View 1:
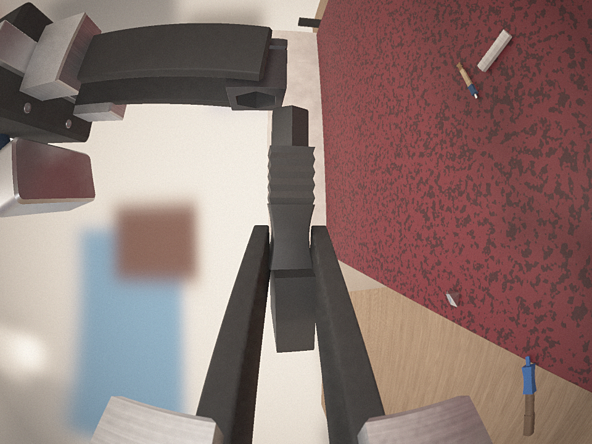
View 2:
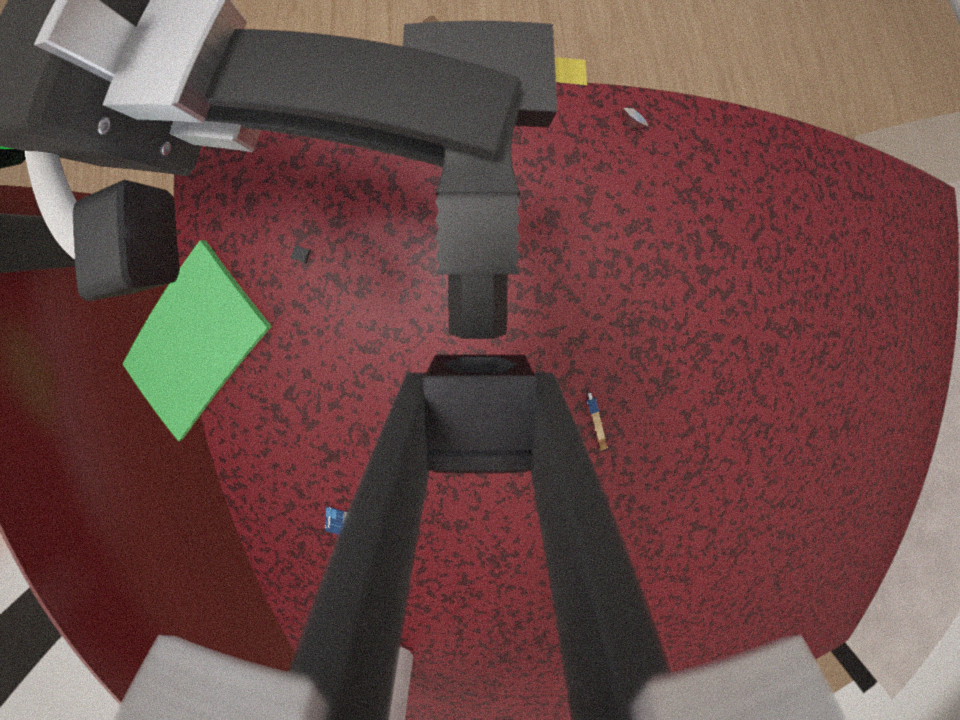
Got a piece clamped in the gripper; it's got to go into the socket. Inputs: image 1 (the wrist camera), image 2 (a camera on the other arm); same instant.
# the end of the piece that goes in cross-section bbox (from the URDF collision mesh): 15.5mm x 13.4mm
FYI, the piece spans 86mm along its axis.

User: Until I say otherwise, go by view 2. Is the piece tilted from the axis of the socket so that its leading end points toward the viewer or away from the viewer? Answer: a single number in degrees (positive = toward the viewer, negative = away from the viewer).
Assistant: 0

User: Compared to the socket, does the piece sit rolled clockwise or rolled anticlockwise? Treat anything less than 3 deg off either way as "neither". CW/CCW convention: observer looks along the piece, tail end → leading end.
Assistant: neither

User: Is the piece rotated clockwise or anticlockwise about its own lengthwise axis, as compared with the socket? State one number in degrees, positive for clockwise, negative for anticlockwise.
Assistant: 0

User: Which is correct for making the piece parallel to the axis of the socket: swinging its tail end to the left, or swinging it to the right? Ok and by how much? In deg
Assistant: 0 deg

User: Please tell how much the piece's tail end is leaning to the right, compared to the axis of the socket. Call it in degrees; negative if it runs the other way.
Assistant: 0

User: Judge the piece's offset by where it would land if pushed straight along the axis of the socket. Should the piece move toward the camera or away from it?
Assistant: toward

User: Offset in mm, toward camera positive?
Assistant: -13.2 mm

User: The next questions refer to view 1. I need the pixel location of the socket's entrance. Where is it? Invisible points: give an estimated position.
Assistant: (256, 100)

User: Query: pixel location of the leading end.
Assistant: (289, 111)

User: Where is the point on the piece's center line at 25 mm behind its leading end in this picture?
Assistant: (289, 174)

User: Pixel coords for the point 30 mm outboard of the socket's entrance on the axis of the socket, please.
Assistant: (254, 175)

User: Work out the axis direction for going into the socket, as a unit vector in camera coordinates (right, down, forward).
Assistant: [0.00, -1.00, -0.09]

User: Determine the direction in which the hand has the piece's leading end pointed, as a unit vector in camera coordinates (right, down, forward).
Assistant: [0.01, -1.00, -0.09]

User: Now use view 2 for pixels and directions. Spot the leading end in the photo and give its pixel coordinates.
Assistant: (477, 334)

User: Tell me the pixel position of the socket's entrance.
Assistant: (480, 364)

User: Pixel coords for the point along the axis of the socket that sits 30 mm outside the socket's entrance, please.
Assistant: (480, 234)

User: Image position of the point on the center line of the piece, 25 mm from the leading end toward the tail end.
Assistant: (477, 239)

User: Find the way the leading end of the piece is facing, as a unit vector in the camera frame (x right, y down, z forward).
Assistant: [0.00, 0.97, 0.24]

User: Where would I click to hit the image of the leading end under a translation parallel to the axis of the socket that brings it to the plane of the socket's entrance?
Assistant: (477, 352)

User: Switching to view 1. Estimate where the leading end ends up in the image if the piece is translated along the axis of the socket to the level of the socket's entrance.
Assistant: (289, 100)

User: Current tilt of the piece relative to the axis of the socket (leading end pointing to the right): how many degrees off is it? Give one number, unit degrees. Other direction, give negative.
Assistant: 0
